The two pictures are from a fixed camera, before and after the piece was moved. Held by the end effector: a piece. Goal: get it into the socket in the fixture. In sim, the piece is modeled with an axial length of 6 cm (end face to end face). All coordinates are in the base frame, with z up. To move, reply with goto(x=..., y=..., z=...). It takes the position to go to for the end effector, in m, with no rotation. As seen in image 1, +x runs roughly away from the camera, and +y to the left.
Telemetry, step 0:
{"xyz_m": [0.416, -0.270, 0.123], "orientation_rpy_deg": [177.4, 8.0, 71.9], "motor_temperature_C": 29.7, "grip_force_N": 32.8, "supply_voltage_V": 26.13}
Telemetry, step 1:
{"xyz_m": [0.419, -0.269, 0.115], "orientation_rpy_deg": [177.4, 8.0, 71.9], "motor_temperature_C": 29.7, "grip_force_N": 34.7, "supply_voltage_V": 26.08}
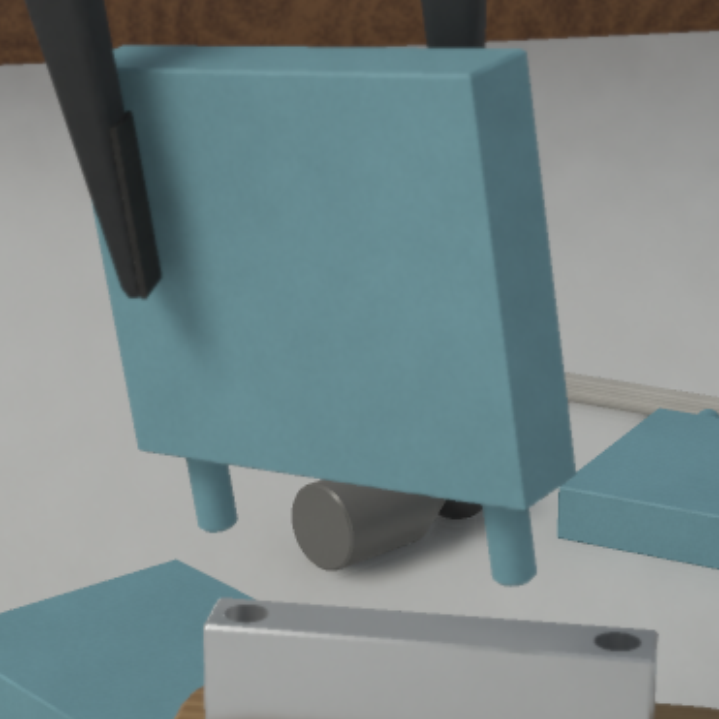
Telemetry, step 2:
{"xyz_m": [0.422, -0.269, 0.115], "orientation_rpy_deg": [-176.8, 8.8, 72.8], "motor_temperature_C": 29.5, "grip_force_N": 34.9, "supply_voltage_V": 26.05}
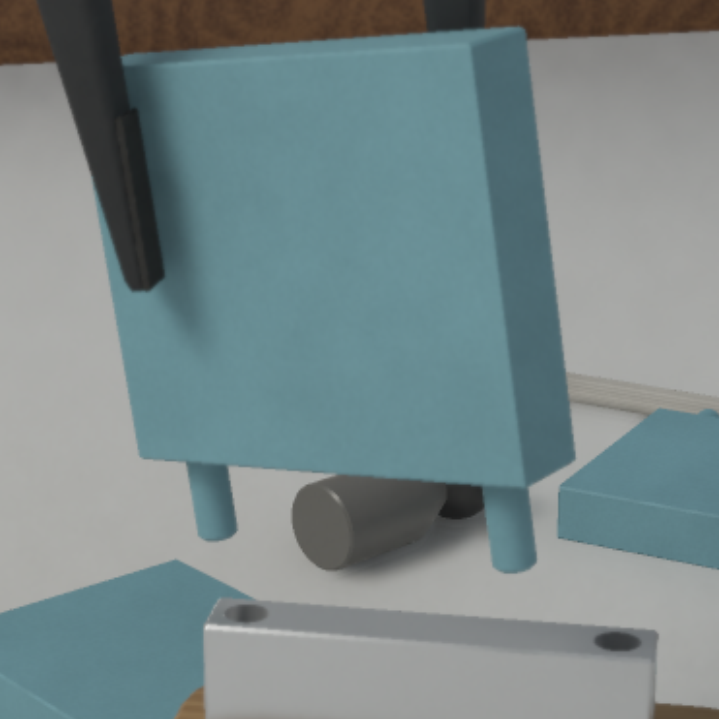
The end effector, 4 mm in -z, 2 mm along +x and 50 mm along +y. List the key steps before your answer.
Now at [0.422, -0.269, 0.115]
Move by [0.002, 0.050, -0.004]
x: 0.422 + 0.002 = 0.424
y: -0.269 + 0.050 = -0.219
z: 0.115 - 0.004 = 0.111
=> goto(x=0.424, y=-0.219, z=0.111)
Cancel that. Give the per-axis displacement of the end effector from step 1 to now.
[0.003, 0.000, 0.000]
